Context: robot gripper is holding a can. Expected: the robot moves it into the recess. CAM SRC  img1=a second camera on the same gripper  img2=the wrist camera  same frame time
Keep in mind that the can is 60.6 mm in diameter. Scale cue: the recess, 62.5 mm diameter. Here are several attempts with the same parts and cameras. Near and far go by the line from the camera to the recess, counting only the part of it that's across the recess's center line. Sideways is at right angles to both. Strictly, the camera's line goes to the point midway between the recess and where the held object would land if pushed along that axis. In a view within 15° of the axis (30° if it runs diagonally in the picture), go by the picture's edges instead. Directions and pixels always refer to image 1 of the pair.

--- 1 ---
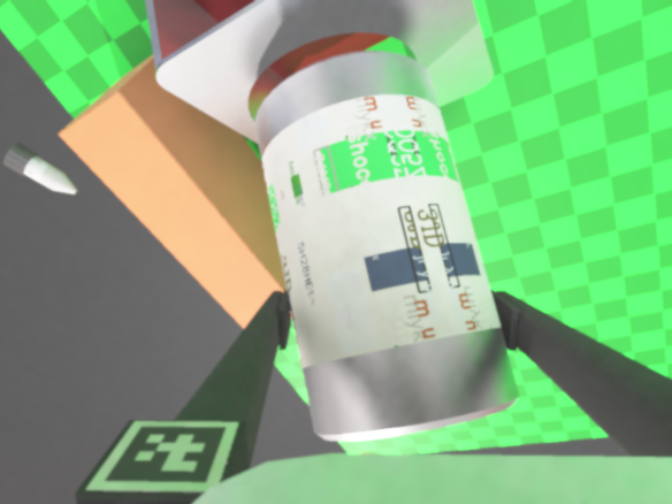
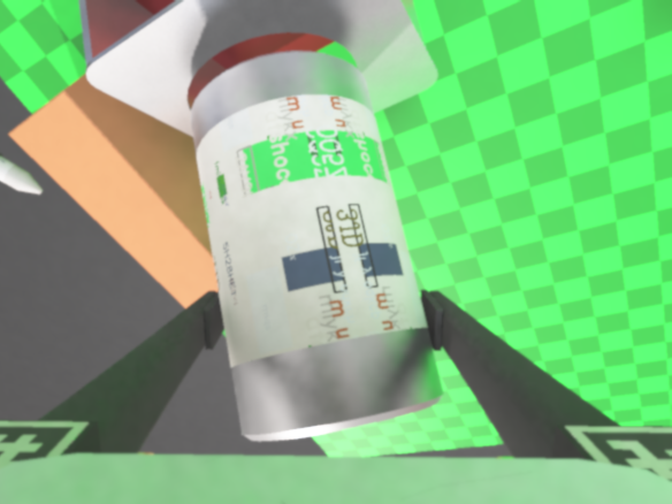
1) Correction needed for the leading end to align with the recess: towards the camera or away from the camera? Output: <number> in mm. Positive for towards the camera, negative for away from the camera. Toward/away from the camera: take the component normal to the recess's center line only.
-8.4
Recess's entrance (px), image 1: [332, 93]

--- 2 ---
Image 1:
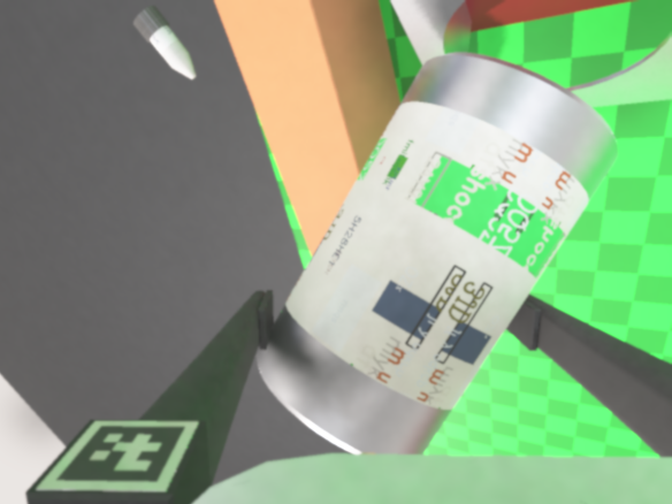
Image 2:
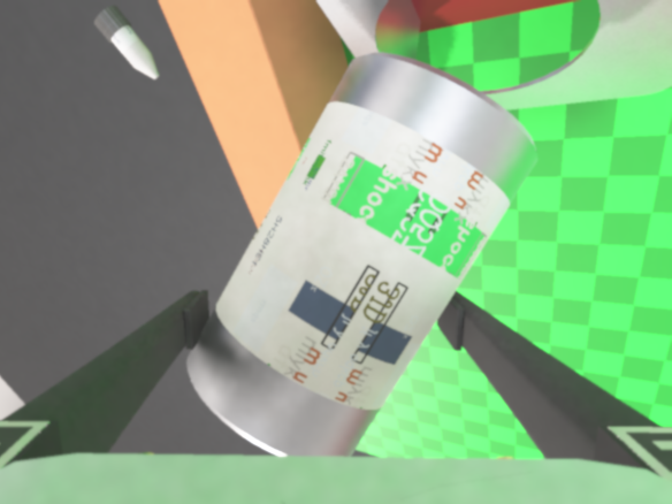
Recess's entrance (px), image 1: [550, 39]

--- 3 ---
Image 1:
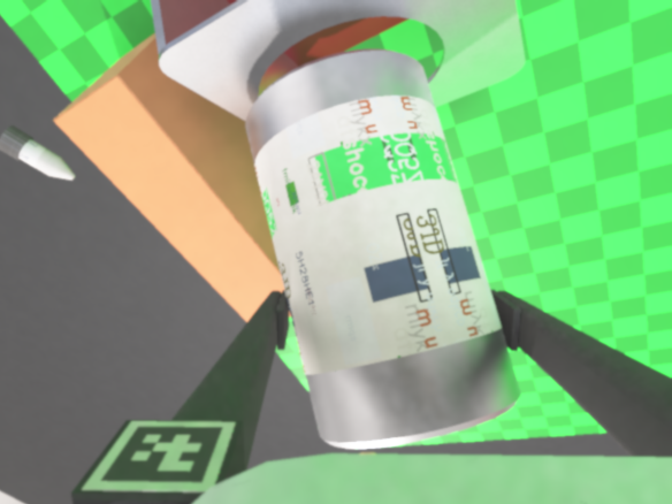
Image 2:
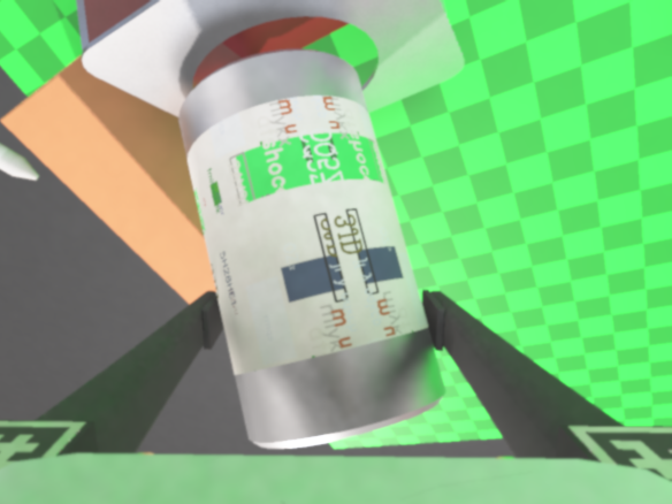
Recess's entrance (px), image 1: [350, 82]

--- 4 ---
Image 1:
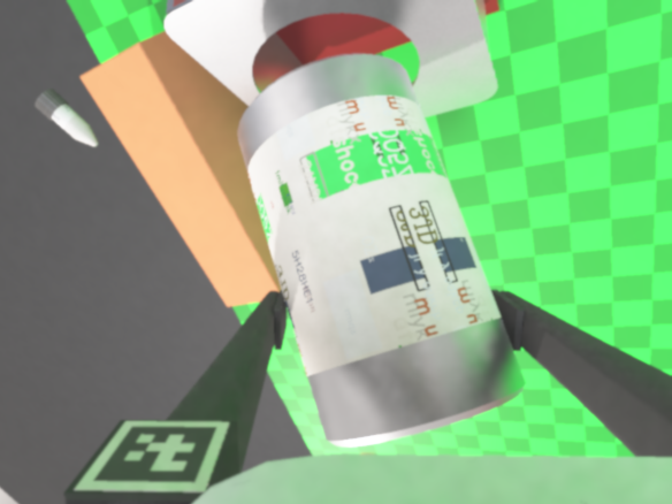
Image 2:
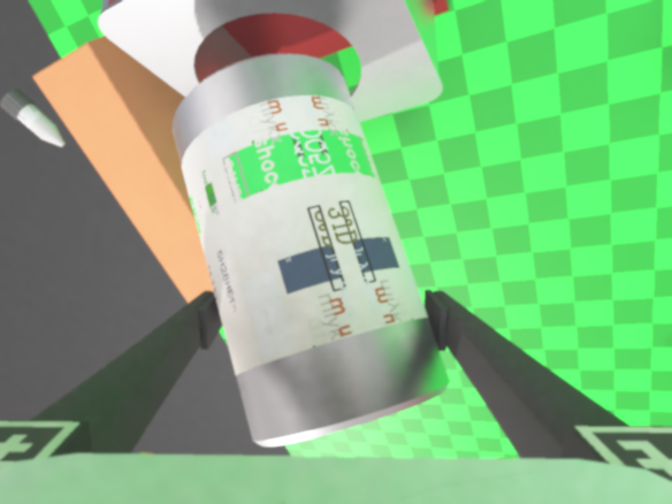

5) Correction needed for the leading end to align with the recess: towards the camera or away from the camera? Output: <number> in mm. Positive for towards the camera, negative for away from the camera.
-11.5
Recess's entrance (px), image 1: [334, 76]
